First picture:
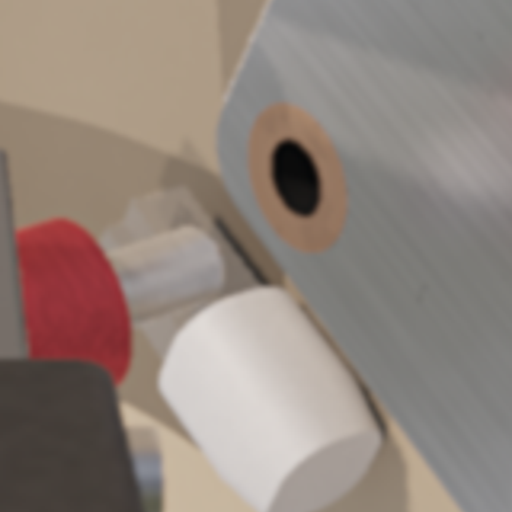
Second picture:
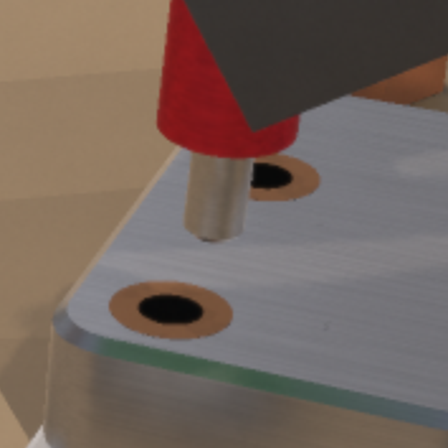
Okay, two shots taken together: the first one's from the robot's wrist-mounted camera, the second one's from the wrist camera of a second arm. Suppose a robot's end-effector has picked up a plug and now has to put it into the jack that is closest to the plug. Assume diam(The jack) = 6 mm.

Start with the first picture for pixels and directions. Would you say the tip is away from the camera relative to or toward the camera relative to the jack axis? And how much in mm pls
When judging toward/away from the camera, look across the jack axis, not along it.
Toward, 0.4 mm
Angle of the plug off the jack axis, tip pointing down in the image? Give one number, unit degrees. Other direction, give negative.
-2
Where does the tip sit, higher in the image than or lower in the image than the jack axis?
Lower
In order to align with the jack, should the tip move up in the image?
Yes
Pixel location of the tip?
(207, 260)
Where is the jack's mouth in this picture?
(296, 177)
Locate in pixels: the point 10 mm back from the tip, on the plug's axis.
(92, 300)
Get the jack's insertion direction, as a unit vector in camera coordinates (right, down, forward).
[0.87, -0.19, 0.45]
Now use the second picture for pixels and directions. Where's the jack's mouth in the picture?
(170, 310)
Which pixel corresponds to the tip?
(212, 233)
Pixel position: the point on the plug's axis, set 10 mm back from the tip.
(225, 136)
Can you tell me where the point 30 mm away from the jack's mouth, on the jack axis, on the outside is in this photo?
(200, 18)
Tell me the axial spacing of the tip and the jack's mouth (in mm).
9.8 mm
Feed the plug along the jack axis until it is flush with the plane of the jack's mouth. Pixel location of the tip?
(202, 325)
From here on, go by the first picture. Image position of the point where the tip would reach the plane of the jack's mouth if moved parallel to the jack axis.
(315, 228)
